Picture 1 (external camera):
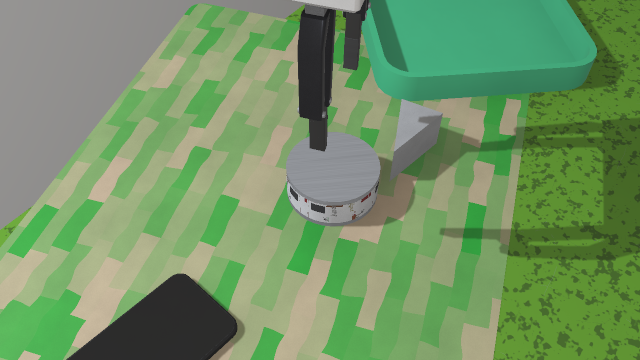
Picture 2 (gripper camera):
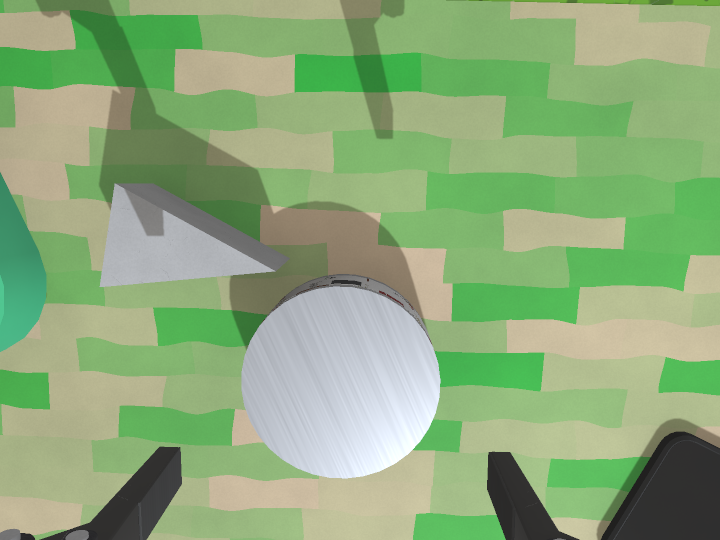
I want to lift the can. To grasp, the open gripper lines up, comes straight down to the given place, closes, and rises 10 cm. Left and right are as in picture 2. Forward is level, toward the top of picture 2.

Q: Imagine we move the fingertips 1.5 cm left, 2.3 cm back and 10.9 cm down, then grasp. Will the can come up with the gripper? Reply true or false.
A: false

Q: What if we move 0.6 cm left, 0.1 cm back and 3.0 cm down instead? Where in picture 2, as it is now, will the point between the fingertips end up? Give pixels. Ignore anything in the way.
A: (321, 428)

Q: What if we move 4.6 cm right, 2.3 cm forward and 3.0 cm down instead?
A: (473, 364)

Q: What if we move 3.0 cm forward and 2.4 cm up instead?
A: (326, 401)

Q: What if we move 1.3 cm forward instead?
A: (333, 426)

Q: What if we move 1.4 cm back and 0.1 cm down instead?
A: (334, 507)

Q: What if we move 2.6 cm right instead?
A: (420, 468)
